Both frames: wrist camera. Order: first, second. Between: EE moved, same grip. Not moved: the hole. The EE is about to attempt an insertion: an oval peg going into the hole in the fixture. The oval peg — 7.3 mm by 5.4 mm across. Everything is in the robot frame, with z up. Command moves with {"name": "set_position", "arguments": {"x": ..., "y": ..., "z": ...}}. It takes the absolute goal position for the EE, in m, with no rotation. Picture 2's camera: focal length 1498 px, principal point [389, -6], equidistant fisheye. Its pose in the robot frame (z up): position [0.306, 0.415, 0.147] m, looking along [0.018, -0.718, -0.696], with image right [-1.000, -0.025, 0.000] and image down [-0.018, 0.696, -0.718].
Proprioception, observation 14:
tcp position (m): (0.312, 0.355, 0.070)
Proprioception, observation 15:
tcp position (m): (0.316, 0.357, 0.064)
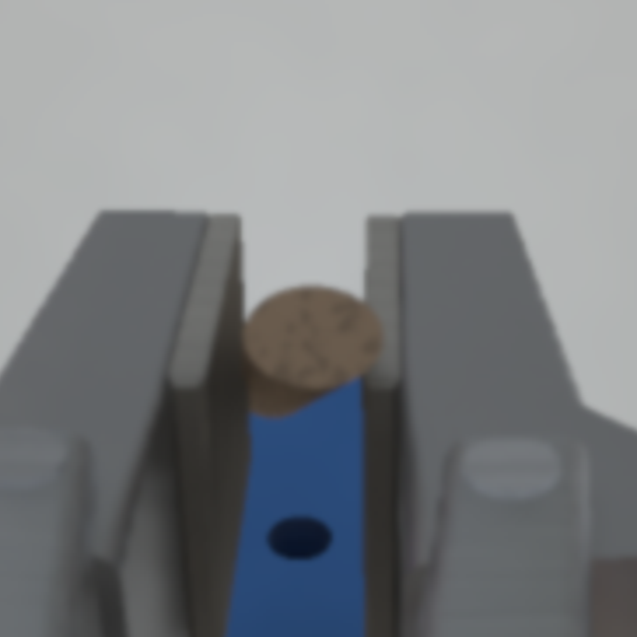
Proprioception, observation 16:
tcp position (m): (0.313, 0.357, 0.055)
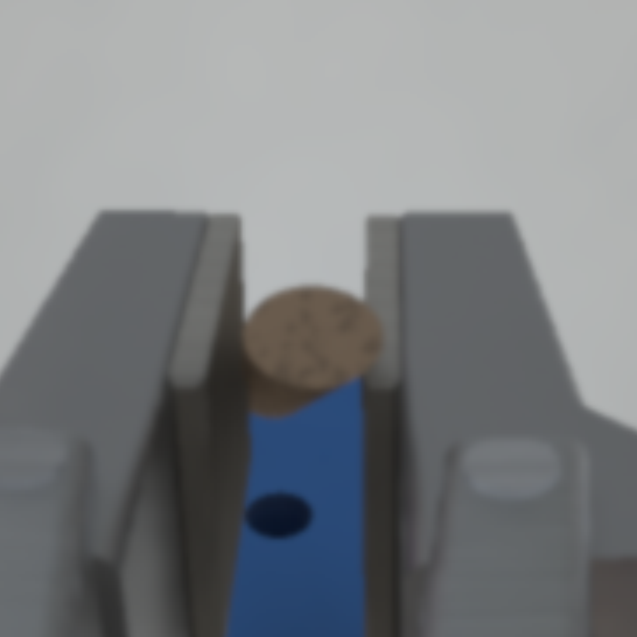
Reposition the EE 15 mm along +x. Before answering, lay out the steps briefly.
Now at (0.313, 0.357, 0.055)
Move by (0.015, 0.000, 0.000)
x: 0.313 + 0.015 = 0.328
y: 0.357 + 0.000 = 0.357
z: 0.055 + 0.000 = 0.055
Final answer: {"name": "set_position", "arguments": {"x": 0.328, "y": 0.357, "z": 0.055}}
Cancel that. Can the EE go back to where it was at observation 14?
{"name": "set_position", "arguments": {"x": 0.312, "y": 0.355, "z": 0.070}}
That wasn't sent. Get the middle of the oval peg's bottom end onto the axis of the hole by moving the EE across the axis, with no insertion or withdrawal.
{"name": "set_position", "arguments": {"x": 0.314, "y": 0.357, "z": 0.055}}
